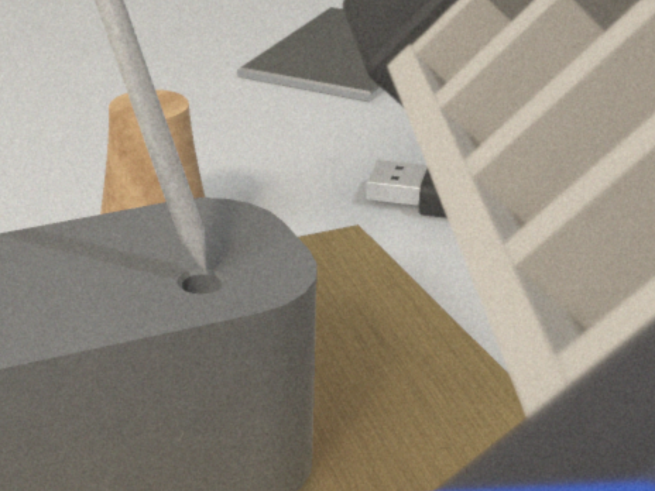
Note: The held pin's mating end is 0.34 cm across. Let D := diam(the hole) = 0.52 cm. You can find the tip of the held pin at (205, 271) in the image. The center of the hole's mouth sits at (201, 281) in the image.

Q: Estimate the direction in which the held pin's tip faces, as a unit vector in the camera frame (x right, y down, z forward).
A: [0.33, 0.92, 0.19]
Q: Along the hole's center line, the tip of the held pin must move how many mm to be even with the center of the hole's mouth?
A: 1.1 mm
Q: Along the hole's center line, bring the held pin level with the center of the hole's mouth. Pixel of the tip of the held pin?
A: (205, 279)
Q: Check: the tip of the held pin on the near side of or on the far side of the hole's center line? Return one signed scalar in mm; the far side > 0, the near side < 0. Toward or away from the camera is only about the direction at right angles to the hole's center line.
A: 0.5
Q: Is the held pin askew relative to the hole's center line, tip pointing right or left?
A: right
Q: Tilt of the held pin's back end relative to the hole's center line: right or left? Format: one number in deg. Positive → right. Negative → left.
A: -17
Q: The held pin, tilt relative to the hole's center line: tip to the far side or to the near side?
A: near side
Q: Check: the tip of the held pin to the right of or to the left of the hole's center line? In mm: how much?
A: right, 0.5 mm
